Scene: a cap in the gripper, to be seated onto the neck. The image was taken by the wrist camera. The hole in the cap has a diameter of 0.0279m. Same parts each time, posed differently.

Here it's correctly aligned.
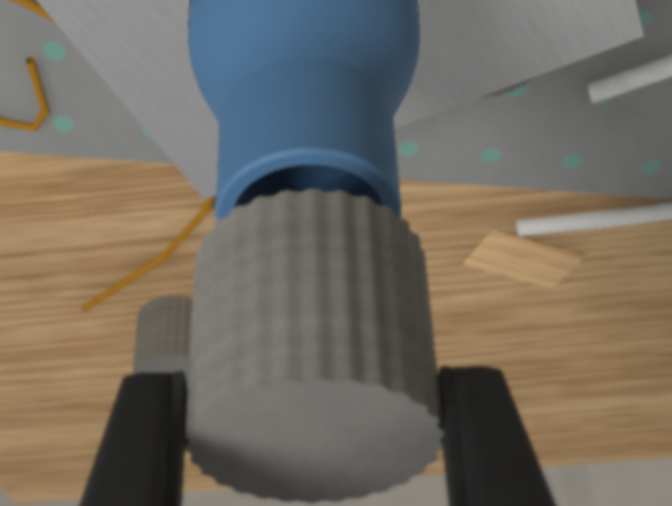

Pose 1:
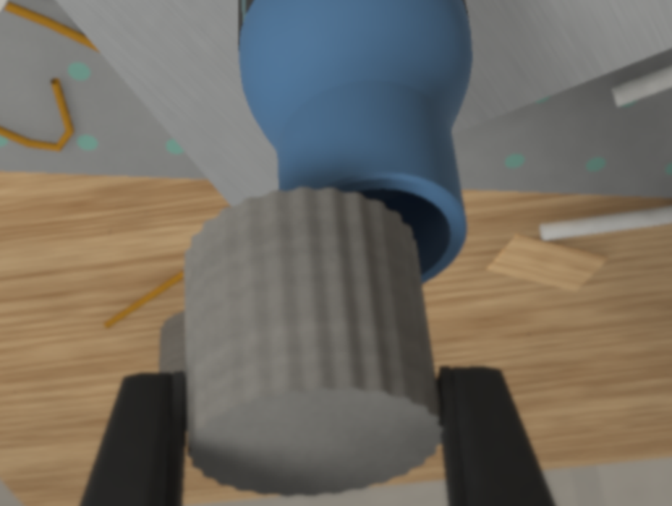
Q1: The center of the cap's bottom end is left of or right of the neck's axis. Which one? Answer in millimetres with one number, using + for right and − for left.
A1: -10.6
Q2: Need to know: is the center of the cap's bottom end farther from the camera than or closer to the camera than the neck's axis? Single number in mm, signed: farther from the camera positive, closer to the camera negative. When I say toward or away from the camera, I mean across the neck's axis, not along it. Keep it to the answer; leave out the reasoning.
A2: -3.7
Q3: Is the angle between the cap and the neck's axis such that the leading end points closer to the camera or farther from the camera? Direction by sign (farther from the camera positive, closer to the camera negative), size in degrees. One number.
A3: -4.2
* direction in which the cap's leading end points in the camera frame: [-0.07, -0.89, 0.46]

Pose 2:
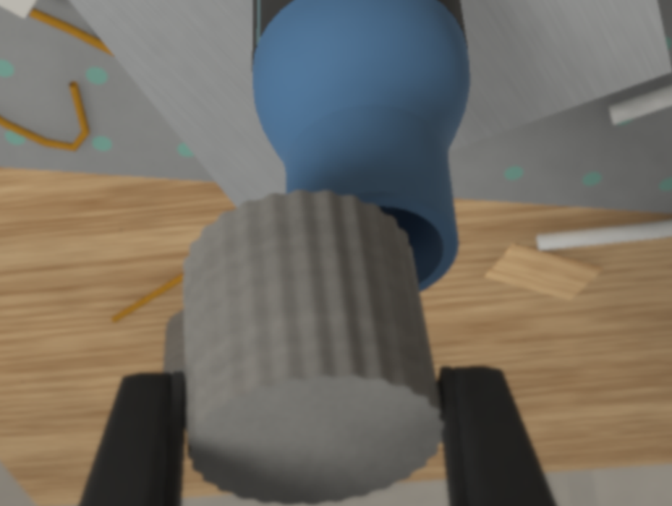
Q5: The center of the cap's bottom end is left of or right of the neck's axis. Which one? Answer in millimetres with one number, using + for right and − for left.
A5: -11.1
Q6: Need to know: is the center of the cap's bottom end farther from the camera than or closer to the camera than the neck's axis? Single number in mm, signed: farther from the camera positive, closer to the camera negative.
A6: -11.7
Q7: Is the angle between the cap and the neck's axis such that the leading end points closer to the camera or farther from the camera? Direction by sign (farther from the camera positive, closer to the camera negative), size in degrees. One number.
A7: 0.8
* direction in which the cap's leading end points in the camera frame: [-0.08, -0.84, 0.53]

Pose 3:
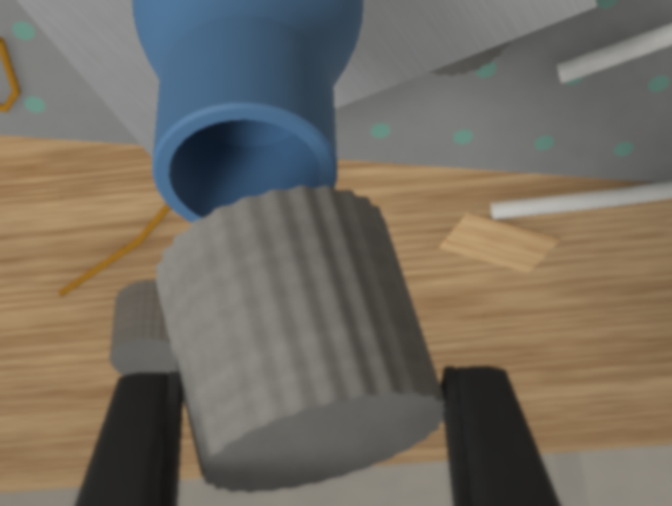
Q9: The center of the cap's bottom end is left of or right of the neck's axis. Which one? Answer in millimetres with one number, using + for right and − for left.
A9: 3.8
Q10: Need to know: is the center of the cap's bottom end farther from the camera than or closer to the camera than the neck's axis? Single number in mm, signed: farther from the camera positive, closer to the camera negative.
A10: -1.0
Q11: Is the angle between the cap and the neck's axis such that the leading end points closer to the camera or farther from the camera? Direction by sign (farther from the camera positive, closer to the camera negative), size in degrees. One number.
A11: -10.0
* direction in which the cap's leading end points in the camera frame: [-0.25, -0.91, 0.34]

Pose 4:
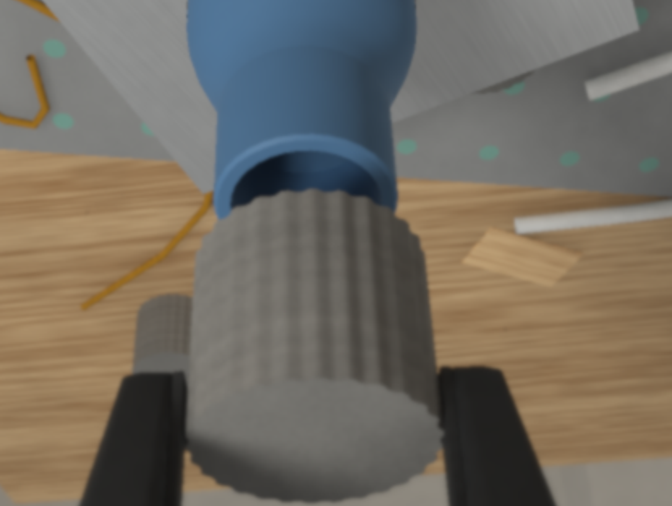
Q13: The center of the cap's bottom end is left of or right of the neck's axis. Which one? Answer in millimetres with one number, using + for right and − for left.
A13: 0.3
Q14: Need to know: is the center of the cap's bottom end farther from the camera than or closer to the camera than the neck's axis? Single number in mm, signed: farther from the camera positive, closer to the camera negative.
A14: 0.3
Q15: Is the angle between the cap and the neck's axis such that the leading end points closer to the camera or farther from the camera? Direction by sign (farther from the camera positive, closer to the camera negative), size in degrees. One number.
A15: 0.0
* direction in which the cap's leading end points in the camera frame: [-0.01, -0.85, 0.52]

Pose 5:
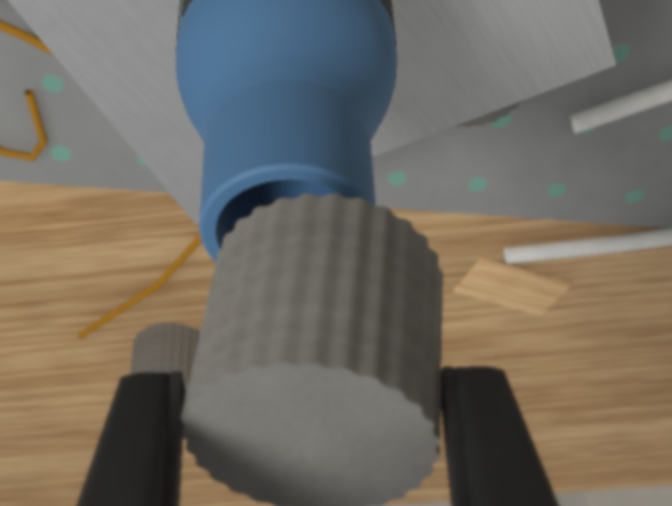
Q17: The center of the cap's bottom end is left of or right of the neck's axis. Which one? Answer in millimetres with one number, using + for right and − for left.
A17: 5.7
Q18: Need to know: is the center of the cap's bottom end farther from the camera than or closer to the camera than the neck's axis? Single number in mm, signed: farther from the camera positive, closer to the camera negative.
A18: -3.3
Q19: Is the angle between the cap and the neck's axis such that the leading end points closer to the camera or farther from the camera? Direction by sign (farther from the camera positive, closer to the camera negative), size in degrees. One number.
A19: 4.0
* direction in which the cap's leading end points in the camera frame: [0.11, -0.79, 0.60]

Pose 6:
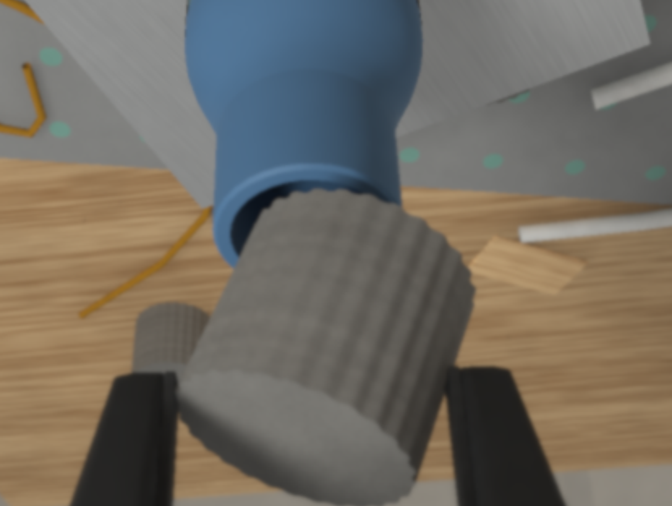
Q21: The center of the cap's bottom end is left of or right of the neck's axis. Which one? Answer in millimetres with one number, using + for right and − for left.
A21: 7.2
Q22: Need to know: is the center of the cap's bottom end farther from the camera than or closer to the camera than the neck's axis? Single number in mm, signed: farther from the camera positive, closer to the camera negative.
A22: 1.4
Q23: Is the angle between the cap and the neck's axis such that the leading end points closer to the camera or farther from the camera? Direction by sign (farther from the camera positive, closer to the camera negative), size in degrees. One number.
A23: -1.2
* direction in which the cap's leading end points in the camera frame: [0.34, -0.82, 0.45]

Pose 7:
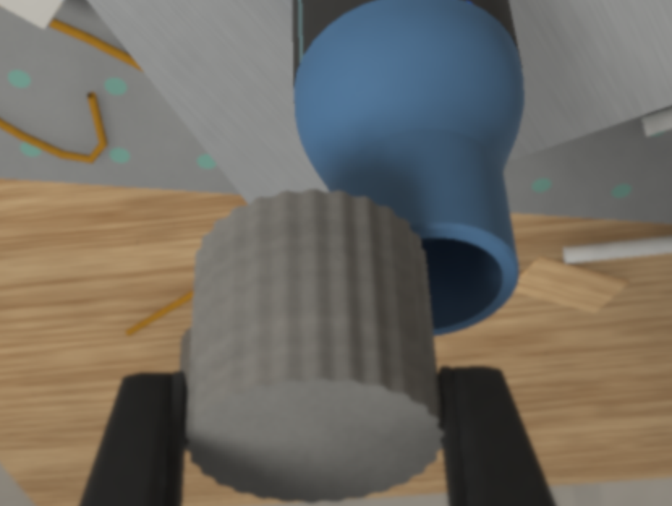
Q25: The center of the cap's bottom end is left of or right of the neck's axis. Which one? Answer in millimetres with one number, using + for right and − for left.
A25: -16.5
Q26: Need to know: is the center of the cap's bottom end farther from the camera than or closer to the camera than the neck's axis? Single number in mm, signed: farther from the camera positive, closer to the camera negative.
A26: -8.9
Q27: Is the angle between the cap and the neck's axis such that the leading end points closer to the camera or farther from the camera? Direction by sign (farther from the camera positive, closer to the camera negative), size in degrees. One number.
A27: 0.0
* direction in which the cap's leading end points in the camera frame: [-0.01, -0.85, 0.52]
